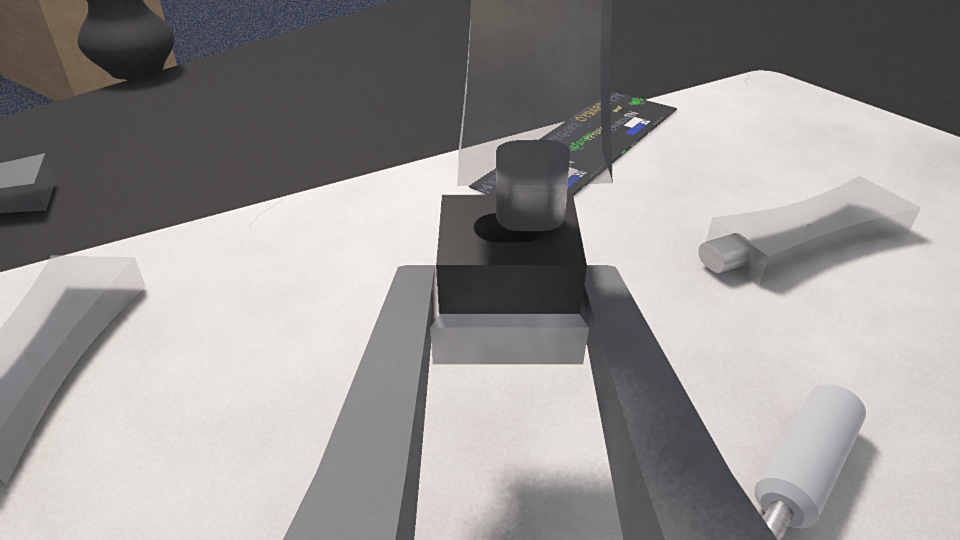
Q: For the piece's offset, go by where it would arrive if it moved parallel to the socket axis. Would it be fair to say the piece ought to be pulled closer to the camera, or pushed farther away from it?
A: pulled
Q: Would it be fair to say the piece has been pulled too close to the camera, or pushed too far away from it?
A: pushed
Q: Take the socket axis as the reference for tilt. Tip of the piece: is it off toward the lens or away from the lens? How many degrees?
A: Toward the lens, 2°
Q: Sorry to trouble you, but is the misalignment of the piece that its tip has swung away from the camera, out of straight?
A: No
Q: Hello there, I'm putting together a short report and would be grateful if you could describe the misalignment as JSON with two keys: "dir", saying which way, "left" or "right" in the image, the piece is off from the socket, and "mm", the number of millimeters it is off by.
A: {"dir": "right", "mm": 3.5}
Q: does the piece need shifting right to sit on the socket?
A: no
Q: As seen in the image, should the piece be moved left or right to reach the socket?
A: Left
